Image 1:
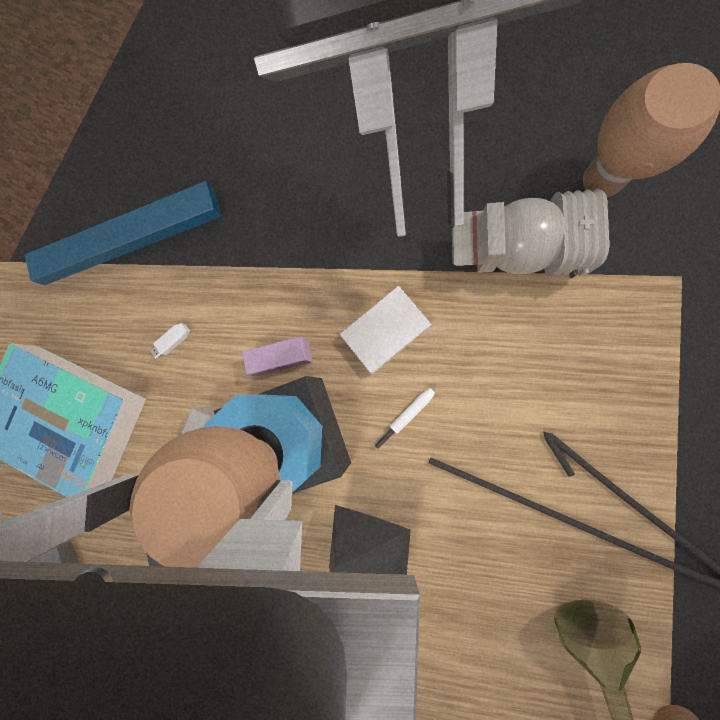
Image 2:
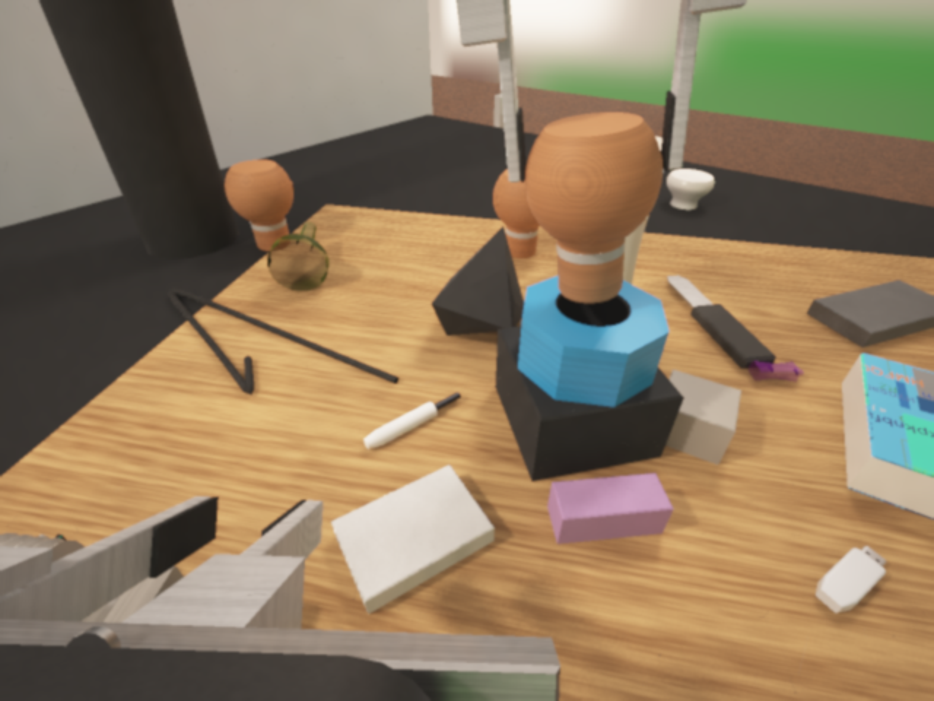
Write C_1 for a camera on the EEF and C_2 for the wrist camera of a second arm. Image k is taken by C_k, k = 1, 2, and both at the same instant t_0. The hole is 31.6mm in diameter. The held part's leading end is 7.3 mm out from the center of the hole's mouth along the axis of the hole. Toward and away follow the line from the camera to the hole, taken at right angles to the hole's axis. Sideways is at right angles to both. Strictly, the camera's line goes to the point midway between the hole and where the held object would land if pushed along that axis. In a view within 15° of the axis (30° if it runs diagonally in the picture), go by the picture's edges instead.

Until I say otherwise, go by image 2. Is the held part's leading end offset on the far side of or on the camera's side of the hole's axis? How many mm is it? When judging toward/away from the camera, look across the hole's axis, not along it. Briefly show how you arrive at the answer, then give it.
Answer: Image 2: leading end at (589, 287), hole at (592, 305)
Image 1: leading end at (251, 464), hole at (254, 455)
Let g be the gap along the axis, d the offset away from image 2's camera, and s the offset to the right in image 2
s ≈ -2.8 mm
In image 2 it looks 7.6 mm out along the axis: 0.85 g + 0.52 d = 7.6
In image 1 it looks 3.7 mm across the axis (down is positive): 0.84 d - 0.55 s = 3.7
Solving: g = 7.4 mm, d = 2.6 mm
=> far side, 2.6 mm

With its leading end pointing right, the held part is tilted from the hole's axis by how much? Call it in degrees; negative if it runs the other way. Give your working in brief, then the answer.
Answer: Leading end at (589, 287)
50 mm back along its center line: (591, 172)
If it were straight, that would be at (611, 172)
The difference has a component of 19.3 px left
At about 2.69 px/mm, that's 19.3 / 2.69 = 7.2 mm
Its back end leans asin(7.2 / 50) = 8° that way, so its leading end points right
=> 8

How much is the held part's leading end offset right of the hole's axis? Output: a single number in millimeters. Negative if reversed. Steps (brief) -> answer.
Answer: Leading end at (589, 287), hole at (592, 305)
Gap along the axis ≈ 7.3 mm
Pushed straight in, it lands at (587, 301)
Its miss has a component of 6.3 px left
Scale that way ≈ 2.27 px/mm
Offset = 6.3 / 2.27 = 2.8 mm
=> -2.8
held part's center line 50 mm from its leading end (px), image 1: (209, 495)
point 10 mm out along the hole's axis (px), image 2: (596, 285)
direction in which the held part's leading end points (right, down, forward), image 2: [0.13, 0.80, 0.59]
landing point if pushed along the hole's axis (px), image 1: (257, 461)
